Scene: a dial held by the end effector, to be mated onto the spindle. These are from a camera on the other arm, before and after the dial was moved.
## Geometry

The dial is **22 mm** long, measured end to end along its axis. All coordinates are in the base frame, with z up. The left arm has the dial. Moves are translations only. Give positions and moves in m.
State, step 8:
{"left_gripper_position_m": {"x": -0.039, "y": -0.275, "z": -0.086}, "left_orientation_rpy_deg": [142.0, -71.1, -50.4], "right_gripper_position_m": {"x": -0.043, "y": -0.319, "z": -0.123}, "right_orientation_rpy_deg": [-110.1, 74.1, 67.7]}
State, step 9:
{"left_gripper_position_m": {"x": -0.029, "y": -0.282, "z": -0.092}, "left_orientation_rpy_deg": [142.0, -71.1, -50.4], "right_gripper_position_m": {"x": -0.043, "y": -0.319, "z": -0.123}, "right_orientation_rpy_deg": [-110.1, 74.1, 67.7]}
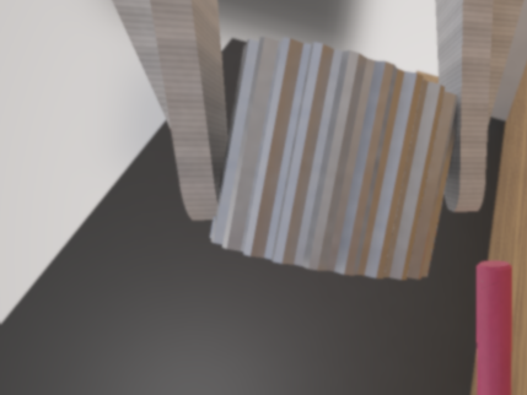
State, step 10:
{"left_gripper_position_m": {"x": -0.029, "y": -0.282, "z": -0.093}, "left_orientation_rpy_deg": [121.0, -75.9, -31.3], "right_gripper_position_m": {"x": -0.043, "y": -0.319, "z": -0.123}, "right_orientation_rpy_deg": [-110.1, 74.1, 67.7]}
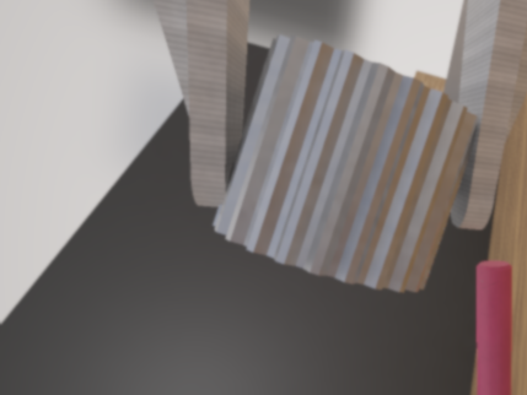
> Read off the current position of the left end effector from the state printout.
{"x": -0.029, "y": -0.282, "z": -0.093}
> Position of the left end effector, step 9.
{"x": -0.029, "y": -0.282, "z": -0.092}
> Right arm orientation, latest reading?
[-110.1, 74.1, 67.7]
